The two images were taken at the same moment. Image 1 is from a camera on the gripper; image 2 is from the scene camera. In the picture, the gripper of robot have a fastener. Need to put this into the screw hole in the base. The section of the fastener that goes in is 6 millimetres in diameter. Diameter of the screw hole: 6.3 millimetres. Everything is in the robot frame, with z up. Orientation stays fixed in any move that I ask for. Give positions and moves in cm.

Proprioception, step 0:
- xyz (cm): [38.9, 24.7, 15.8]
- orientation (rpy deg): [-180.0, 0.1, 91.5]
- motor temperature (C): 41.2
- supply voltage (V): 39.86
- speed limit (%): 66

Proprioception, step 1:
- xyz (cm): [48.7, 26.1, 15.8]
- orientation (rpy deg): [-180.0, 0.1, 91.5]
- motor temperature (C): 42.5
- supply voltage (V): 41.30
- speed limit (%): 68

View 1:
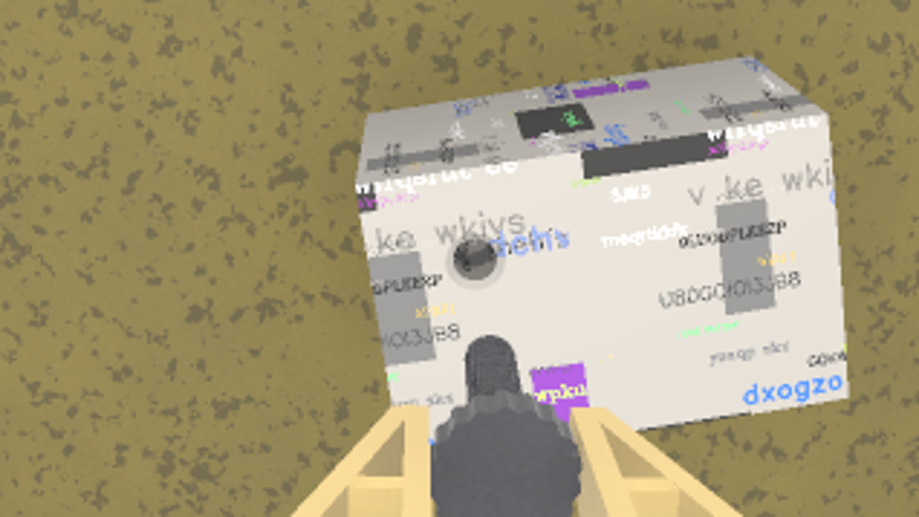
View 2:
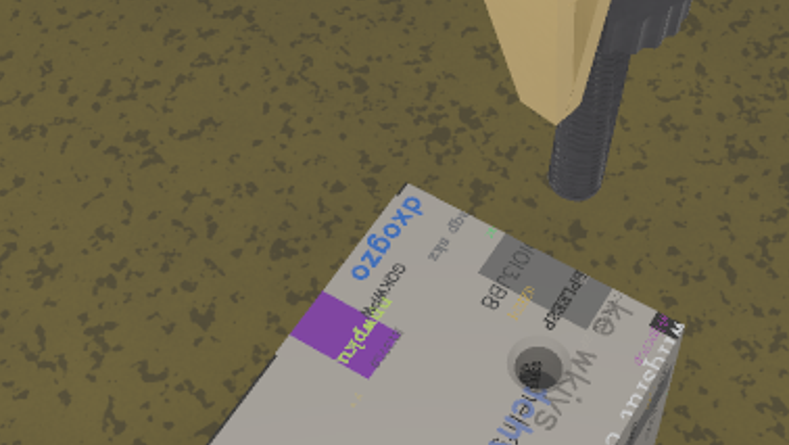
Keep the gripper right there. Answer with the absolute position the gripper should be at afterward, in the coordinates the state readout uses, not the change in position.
[48.7, 26.1, 15.8]
